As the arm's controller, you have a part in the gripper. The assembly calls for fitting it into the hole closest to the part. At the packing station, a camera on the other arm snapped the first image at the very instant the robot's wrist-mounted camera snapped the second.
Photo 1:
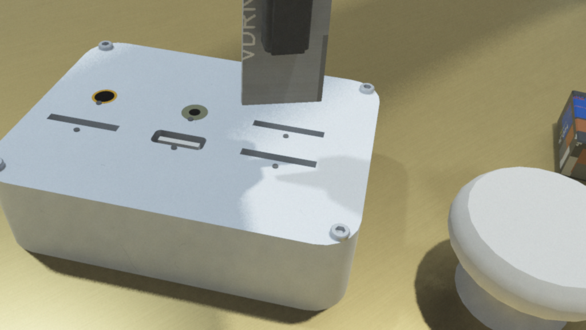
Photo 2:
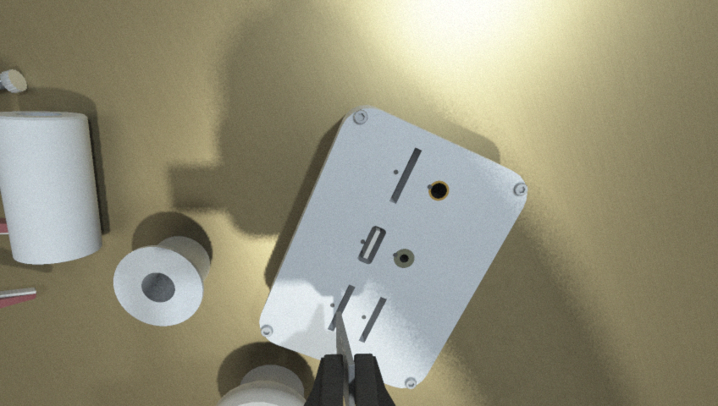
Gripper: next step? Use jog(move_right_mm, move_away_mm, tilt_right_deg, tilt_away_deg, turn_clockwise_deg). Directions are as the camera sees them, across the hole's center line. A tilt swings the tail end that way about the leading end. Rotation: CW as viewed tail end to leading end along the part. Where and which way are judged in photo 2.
jog(0.9, 0.1, -9, -2, 24)
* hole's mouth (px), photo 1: (278, 157)
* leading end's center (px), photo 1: (281, 102)
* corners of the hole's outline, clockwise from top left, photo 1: (242, 148), (317, 161), (315, 167), (239, 154)
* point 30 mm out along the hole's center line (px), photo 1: (282, 79)
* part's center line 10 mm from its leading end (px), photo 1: (283, 70)
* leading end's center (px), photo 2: (338, 336)
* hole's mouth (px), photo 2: (341, 308)
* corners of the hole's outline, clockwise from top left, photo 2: (349, 284), (355, 286), (333, 331), (327, 329)
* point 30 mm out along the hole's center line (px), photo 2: (340, 348)
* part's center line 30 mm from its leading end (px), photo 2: (350, 390)
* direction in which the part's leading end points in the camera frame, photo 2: [-0.18, -0.31, 0.93]
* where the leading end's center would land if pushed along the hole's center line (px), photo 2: (339, 308)
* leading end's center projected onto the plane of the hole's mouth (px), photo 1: (278, 159)
